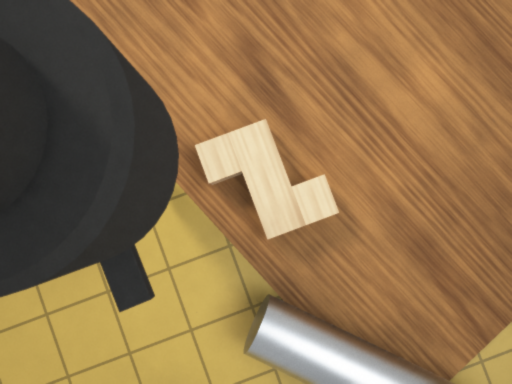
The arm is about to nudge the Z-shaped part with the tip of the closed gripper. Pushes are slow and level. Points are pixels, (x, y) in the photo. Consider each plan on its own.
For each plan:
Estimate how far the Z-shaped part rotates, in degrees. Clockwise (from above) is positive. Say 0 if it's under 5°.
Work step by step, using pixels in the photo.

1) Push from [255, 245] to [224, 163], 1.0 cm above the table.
Center of mass: [266, 179]
Looking along the push, its line passes 2.3 cm left of the center of mass.
Pushing on the left turns it clockwise.
Answer: 15

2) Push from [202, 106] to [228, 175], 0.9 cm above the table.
Center of mass: [266, 179]
Looking along the push, its line passes 2.3 cm right of the center of mass.
Pushing on the right turns it counterclockwise.
Answer: -20
